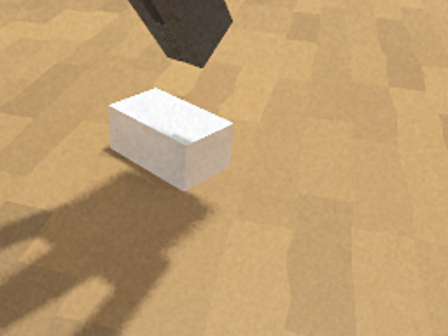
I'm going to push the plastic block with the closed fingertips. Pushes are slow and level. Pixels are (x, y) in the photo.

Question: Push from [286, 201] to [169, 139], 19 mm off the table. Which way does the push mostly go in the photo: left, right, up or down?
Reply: left

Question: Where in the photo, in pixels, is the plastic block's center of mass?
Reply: [168, 136]

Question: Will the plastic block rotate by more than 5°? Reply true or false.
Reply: true
